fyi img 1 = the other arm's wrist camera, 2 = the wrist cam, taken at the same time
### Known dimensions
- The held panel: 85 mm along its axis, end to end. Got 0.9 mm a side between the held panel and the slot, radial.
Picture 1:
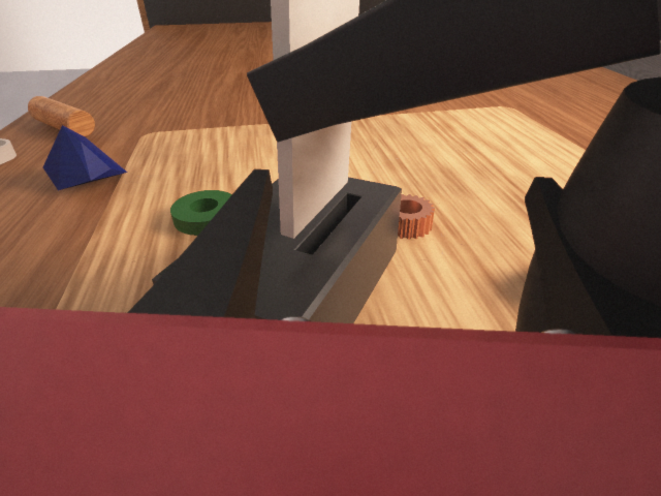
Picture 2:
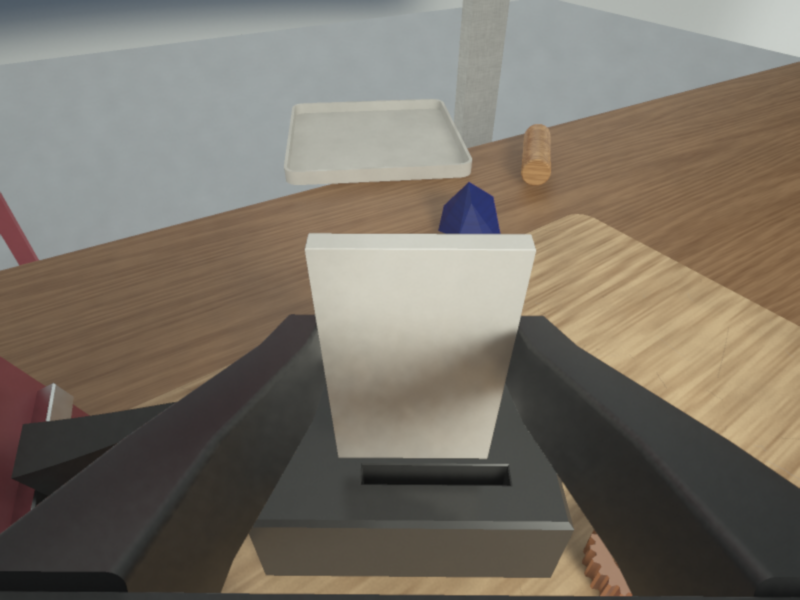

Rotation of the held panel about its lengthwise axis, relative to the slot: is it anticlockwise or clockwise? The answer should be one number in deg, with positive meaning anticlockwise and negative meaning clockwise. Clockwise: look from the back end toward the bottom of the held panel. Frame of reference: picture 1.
0

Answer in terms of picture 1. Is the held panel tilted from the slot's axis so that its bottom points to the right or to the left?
left

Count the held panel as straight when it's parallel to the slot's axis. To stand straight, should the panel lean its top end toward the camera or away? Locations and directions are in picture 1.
away

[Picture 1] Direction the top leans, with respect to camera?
Toward the camera.

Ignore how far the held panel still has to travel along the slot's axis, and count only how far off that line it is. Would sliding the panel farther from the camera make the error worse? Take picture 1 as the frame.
No

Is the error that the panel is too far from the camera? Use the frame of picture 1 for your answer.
No
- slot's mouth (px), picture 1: [331, 220]
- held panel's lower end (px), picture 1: [317, 206]
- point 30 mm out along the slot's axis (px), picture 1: [330, 153]
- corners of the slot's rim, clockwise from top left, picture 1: [346, 193], [361, 196], [312, 254], [295, 249]
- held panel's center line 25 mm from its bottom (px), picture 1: [318, 146]
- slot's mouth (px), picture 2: [435, 474]
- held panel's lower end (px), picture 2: [412, 450]
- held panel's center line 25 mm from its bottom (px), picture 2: [414, 406]
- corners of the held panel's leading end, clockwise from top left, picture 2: [340, 442], [485, 443], [487, 458], [338, 457]
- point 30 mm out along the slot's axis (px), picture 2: [440, 420]
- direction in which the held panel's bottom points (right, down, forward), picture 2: [0.00, 0.73, 0.69]
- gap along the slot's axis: 11 mm
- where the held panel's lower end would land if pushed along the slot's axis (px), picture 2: [412, 468]
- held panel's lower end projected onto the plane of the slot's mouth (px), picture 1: [318, 228]

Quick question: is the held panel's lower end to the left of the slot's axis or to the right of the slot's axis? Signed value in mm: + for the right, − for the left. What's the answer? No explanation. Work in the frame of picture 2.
-8
